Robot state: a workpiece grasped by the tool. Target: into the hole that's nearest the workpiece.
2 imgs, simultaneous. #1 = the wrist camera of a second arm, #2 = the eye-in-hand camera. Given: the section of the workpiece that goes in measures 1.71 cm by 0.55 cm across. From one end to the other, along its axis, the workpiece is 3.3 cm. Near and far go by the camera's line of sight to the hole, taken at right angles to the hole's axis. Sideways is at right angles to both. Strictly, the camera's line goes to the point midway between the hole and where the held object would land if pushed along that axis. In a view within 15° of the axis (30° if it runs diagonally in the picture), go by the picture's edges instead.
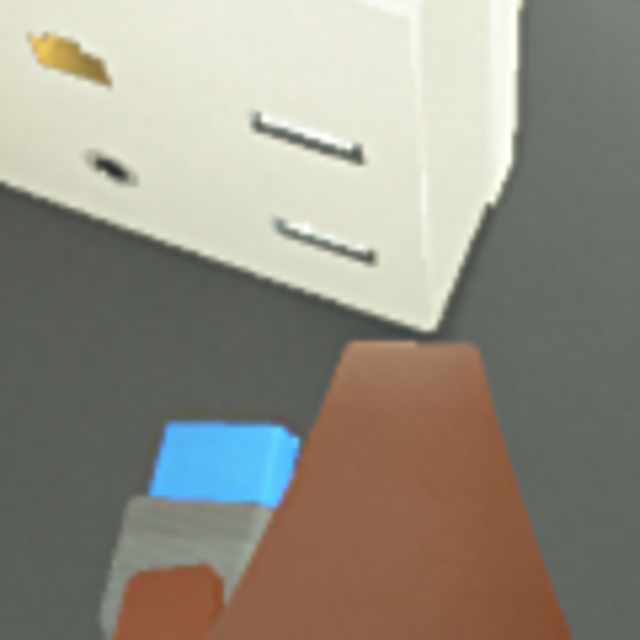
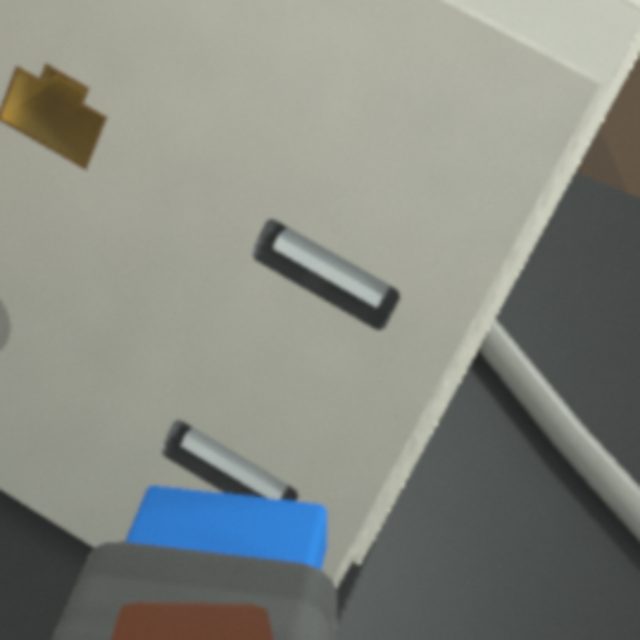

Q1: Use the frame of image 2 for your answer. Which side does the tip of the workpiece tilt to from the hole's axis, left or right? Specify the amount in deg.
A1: Left, 11 degrees
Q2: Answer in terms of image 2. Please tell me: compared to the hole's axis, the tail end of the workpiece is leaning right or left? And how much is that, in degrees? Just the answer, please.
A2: Right, 11 degrees
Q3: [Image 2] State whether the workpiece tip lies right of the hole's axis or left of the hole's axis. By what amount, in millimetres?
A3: Right, 8 mm
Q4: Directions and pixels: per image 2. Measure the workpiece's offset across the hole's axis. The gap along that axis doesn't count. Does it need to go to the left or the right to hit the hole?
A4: left
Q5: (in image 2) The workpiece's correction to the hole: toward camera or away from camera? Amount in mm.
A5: Toward camera, 1 mm.
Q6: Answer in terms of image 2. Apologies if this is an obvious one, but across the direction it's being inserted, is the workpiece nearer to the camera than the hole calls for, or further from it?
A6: further
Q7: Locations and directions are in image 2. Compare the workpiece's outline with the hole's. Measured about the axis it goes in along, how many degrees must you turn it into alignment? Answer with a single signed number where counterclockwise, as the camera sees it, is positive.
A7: -22 degrees
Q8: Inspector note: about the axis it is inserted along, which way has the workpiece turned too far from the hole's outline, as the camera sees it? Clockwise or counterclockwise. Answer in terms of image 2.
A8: counterclockwise
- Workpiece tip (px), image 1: x=232, y=432
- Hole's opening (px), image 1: x=304, y=137
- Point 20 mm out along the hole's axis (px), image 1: x=245, y=259
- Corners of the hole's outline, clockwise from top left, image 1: x=243, y=106, x=362, y=144, x=365, y=167, x=248, y=130
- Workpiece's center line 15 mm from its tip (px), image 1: x=205, y=543
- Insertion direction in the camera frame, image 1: [0.34, -0.78, 0.52]
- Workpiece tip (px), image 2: x=236, y=517
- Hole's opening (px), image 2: x=325, y=274
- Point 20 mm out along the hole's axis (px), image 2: x=262, y=351
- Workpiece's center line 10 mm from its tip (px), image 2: x=214, y=586
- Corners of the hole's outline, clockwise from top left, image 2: x=268, y=215, x=403, y=292, x=382, y=333, x=248, y=257
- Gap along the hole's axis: 42 mm
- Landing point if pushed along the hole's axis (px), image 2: x=373, y=325
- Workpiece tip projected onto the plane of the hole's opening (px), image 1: x=356, y=163
